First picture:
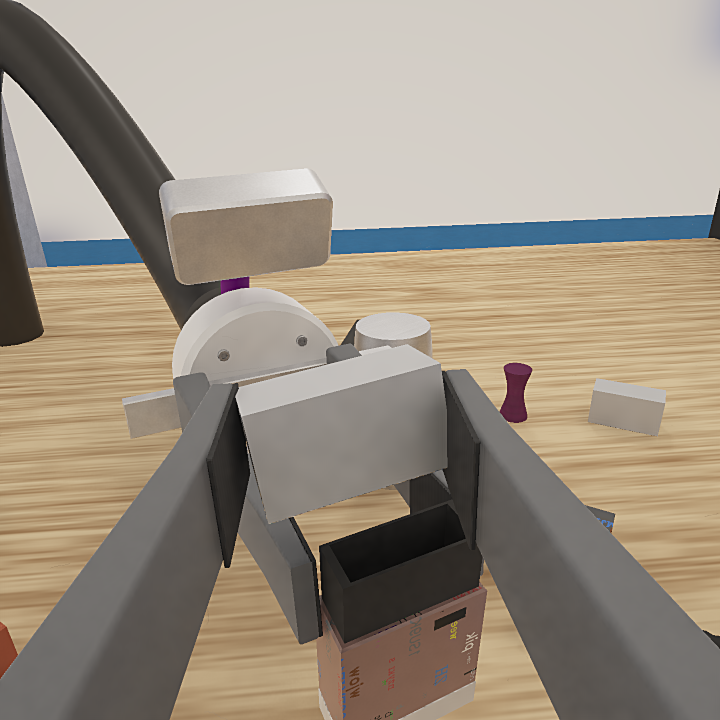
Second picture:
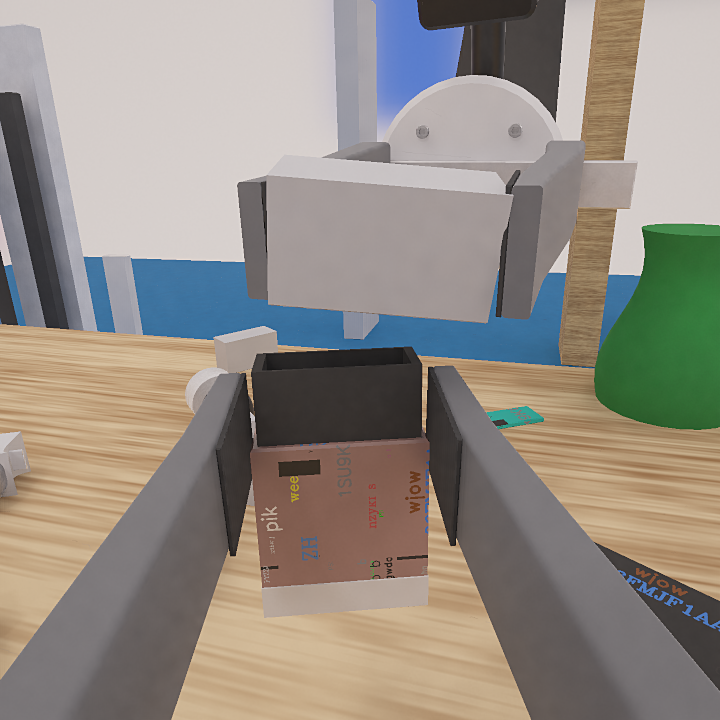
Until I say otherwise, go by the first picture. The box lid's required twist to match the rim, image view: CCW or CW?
CCW
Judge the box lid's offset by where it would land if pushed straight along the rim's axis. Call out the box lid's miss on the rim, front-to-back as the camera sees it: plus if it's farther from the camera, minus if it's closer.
+3.4 mm
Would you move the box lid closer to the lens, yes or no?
Yes
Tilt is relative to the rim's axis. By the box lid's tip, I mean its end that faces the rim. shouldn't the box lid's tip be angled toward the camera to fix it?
no
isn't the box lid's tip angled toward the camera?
yes
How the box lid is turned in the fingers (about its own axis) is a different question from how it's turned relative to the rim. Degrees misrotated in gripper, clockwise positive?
-14.3°
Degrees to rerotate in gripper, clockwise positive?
+14.3°
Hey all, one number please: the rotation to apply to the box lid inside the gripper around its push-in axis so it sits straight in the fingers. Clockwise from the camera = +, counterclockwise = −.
14.3°
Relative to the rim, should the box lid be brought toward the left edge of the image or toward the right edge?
It should be brought toward the right edge.
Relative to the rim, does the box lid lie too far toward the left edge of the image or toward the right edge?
It lies too far toward the left edge.
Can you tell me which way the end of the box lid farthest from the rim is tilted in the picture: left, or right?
Left
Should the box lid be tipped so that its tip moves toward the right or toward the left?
Its tip should move toward the left.
